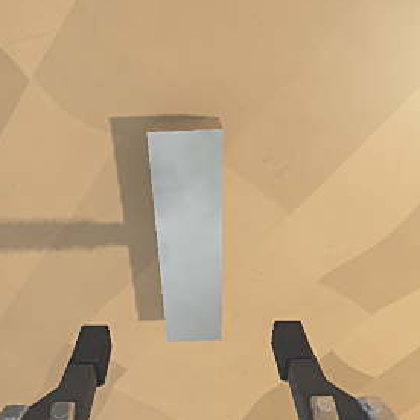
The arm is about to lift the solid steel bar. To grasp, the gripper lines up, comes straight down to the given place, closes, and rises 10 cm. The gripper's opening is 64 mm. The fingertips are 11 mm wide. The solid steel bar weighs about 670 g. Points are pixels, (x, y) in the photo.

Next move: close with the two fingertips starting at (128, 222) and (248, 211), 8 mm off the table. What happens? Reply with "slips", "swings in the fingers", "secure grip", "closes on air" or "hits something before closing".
secure grip
